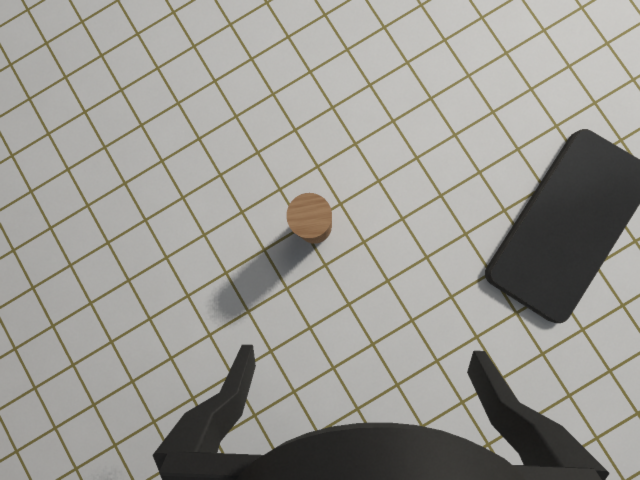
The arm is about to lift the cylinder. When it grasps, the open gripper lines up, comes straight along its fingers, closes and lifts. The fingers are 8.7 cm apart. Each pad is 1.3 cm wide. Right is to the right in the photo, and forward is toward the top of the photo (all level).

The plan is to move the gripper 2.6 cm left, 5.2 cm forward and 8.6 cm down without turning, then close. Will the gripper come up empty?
Yes.

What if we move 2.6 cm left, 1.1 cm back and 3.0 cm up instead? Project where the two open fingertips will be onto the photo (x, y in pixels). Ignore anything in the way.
(150, 419) and (429, 429)

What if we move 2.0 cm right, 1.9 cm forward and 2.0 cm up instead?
(299, 319) and (555, 325)

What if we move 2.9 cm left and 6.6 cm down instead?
(233, 323) and (374, 326)

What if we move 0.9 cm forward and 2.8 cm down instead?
(268, 321) and (444, 325)

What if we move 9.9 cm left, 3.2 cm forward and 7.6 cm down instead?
(136, 271) and (265, 273)

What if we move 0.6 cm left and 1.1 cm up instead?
(232, 364) and (466, 371)

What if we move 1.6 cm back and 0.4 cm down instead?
(256, 391) and (466, 398)

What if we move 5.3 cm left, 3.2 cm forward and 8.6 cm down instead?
(209, 271) and (335, 273)
